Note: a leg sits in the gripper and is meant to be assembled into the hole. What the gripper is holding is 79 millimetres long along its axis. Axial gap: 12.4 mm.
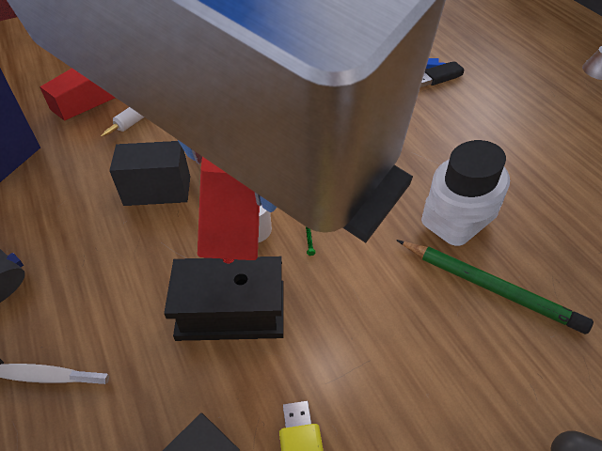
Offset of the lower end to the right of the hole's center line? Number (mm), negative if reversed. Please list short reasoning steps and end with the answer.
Lower end at (228,258), hole at (240,279)
Gap along the axis ≈ 12.4 mm
Pushed straight in, it lands at (231,273)
Its miss has a component of 8.1 px left
Scale that way ≈ 1.96 px/mm
Offset = 8.1 / 1.96 = 4.1 mm
Final answer: -4.1
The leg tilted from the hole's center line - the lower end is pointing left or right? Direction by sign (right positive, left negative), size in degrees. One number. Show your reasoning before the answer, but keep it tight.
Lower end at (228,258)
50 mm back along its center line: (230,197)
If it were straight, that would be at (214,188)
The difference has a component of 14.0 px right
At about 2.37 px/mm, that's 14.0 / 2.37 = 5.9 mm
Its tail end leans asin(5.9 / 50) = 7° that way, so its lower end points left
Final answer: -7
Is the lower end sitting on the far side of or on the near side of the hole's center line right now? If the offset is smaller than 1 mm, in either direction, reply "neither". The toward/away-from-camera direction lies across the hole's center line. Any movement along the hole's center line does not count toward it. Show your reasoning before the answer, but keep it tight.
Lower end at (228,258), hole at (240,279)
Gap along the axis ≈ 12.4 mm
Pushed straight in, it lands at (231,273)
Its miss has a component of 7.8 px to the far side
Scale that way ≈ 1.57 px/mm
Offset = 7.8 / 1.57 = 5.0 mm
Final answer: Far side
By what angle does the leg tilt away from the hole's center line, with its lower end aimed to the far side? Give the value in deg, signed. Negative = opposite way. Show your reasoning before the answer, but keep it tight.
If it were straight, the leg would be seen about 38° from end-on
It's seen about 31° from end-on
Its tail end leans 38 - 31 = 7° to the near side, so its lower end points to the far side
Final answer: 7
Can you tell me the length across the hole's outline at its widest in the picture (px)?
14
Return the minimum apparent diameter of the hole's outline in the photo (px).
11
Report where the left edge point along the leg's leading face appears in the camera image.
(222,259)
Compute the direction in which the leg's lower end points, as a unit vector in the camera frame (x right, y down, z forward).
[-0.13, 0.57, 0.81]
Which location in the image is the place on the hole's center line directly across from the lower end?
(238,264)
